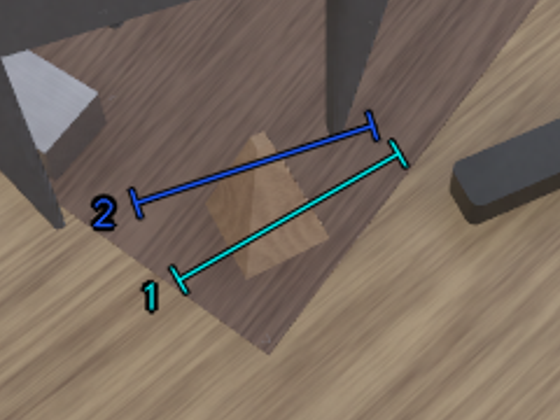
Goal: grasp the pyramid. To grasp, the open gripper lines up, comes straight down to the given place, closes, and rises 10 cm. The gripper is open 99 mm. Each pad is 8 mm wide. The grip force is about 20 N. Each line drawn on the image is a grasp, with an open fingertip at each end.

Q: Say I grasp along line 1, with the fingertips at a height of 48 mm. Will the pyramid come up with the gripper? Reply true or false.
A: false
